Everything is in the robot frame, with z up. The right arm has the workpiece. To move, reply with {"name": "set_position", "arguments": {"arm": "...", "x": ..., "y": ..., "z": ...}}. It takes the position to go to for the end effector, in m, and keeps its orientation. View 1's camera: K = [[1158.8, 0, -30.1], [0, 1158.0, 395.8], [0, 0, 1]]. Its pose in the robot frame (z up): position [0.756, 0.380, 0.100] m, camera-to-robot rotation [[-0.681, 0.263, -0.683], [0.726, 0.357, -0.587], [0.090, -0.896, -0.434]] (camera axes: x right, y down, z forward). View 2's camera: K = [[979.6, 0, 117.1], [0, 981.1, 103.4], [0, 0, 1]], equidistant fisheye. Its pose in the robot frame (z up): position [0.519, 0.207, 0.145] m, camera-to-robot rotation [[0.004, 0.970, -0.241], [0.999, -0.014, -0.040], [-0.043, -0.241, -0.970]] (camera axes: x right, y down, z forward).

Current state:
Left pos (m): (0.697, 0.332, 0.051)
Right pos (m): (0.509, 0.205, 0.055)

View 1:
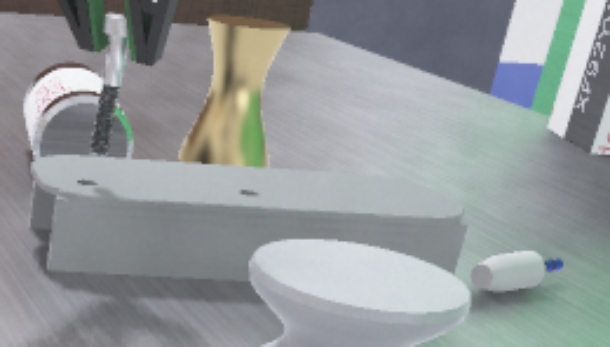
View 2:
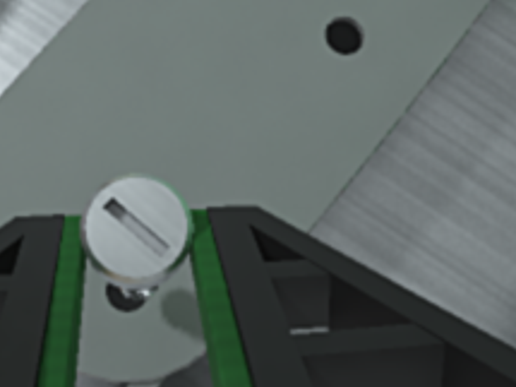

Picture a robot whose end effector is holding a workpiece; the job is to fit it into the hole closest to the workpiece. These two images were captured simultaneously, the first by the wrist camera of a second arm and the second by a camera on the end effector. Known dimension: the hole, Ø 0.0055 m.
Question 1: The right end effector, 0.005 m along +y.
{"name": "set_position", "arguments": {"arm": "right", "x": 0.509, "y": 0.210, "z": 0.055}}
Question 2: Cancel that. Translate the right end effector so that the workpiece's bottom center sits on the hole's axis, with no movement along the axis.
{"name": "set_position", "arguments": {"arm": "right", "x": 0.510, "y": 0.203, "z": 0.055}}
